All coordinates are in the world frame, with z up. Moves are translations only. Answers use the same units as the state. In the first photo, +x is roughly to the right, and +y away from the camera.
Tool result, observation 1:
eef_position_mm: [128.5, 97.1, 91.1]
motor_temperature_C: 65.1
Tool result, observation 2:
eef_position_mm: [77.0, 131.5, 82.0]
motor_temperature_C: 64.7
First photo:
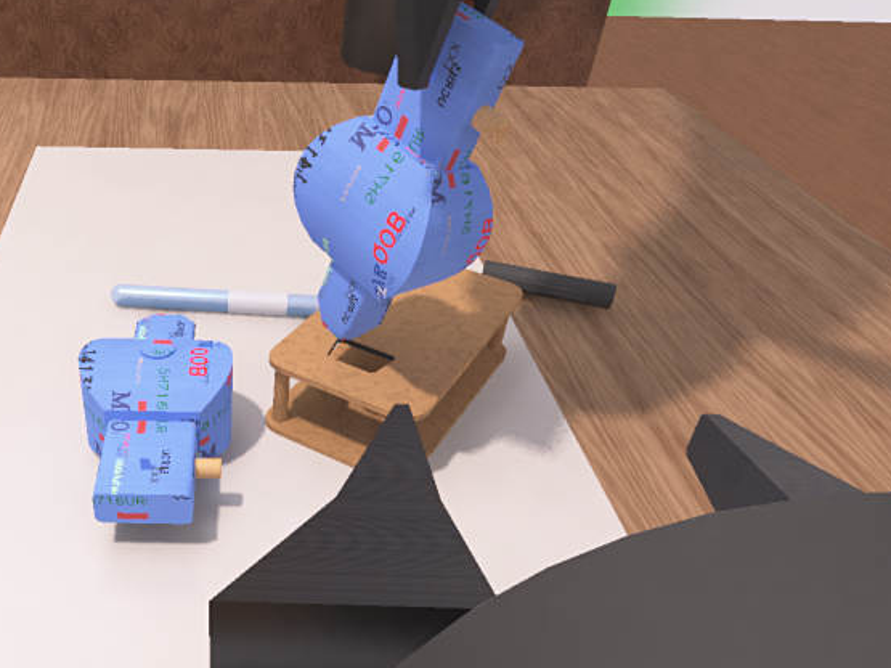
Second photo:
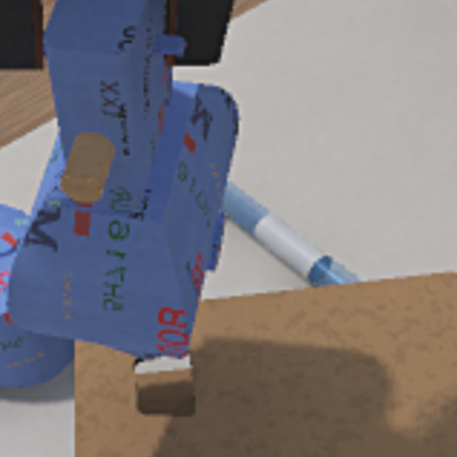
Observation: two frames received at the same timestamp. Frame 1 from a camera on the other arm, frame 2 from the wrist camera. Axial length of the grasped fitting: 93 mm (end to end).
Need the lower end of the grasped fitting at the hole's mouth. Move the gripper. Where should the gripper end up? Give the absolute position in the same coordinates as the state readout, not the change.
[84.6, 132.2, 72.3]
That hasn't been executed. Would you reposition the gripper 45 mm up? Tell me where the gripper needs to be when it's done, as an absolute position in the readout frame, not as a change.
[77.0, 131.5, 127.0]
